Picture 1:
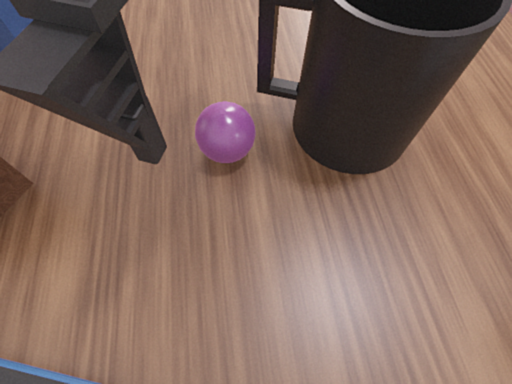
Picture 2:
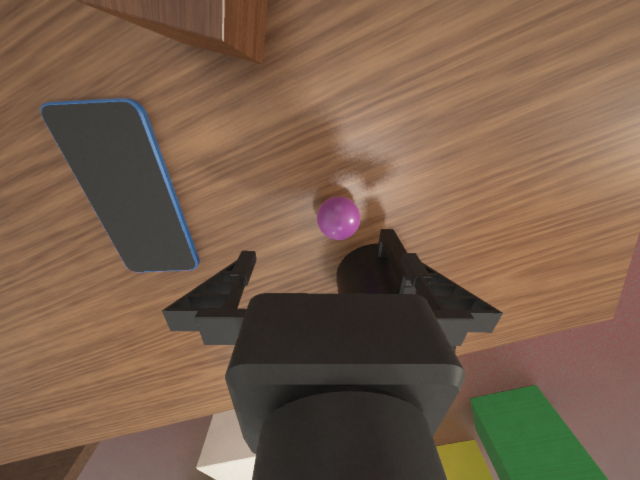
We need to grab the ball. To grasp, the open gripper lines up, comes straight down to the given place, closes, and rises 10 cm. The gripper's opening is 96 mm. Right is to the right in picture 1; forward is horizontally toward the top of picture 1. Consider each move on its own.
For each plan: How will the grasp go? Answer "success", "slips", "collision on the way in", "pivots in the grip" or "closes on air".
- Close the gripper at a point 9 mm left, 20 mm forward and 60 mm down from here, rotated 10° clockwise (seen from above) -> slips
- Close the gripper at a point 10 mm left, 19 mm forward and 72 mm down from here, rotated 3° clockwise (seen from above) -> slips
